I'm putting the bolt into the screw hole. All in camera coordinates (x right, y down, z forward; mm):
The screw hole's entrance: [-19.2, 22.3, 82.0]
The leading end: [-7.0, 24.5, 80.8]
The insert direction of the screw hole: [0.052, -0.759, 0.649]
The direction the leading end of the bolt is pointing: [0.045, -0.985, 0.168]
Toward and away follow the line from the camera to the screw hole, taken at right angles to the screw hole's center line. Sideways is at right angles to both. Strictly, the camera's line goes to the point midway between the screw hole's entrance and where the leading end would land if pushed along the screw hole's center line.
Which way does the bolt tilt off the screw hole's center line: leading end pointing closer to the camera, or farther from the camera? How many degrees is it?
closer, 30.4°
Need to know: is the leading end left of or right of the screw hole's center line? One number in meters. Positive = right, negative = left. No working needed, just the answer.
0.0122
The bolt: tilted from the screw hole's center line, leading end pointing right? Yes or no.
no
